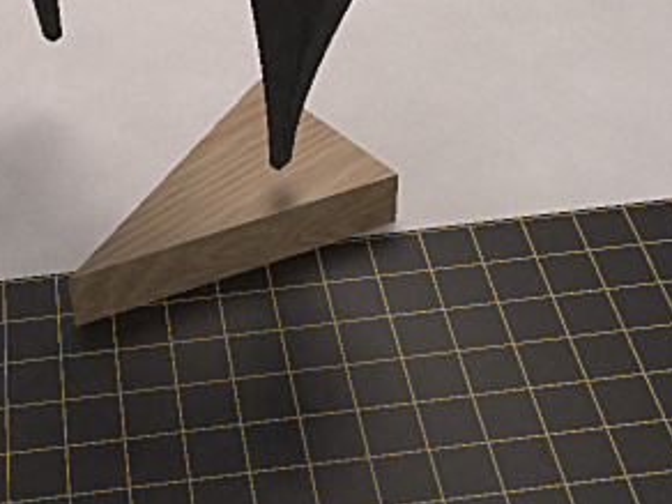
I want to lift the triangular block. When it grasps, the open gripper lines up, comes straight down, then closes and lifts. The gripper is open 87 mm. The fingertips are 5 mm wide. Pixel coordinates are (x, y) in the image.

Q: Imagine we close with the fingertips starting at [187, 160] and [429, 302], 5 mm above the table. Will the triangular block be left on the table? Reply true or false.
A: false
